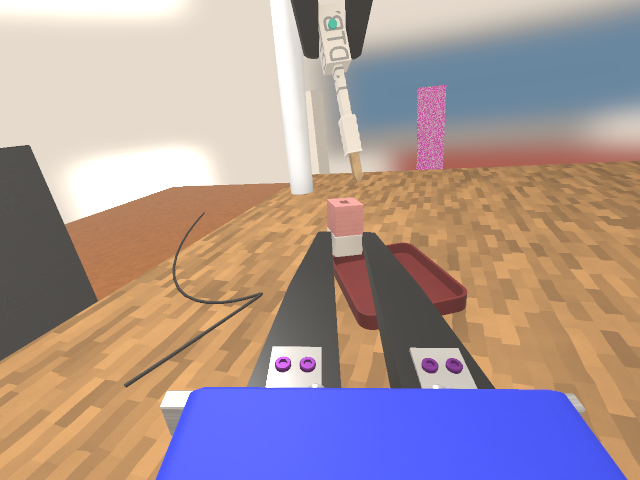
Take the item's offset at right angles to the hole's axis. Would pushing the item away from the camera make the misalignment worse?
Yes

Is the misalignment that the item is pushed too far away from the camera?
Yes

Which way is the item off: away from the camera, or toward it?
away

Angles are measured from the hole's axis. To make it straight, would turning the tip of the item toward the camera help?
No

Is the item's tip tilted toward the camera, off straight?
Yes.

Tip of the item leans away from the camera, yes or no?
No

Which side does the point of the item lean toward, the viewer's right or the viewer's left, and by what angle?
The viewer's right, 12°

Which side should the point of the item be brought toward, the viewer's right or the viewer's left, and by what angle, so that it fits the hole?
The viewer's left, 12°

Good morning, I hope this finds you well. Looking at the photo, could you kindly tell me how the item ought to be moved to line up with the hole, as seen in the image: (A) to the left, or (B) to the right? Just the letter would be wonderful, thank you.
A
